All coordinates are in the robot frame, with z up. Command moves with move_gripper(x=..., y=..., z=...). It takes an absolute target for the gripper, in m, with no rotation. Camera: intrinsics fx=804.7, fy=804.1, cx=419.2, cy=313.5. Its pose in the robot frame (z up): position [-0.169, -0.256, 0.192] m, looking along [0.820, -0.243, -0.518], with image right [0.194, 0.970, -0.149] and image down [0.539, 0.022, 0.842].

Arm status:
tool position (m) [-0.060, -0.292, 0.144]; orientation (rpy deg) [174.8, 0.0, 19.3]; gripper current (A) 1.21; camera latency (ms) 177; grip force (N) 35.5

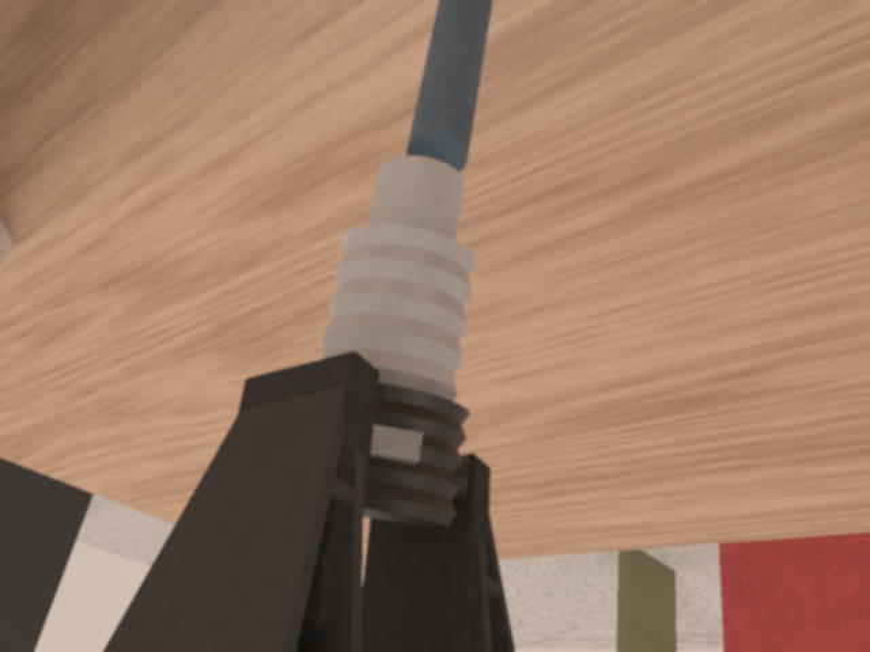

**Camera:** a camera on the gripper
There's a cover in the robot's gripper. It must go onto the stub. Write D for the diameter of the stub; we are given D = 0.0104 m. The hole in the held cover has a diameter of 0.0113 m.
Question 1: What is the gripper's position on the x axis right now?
-0.060
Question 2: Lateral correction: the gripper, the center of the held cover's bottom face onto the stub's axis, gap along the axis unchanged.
move_gripper(x=-0.060, y=-0.290, z=0.144)
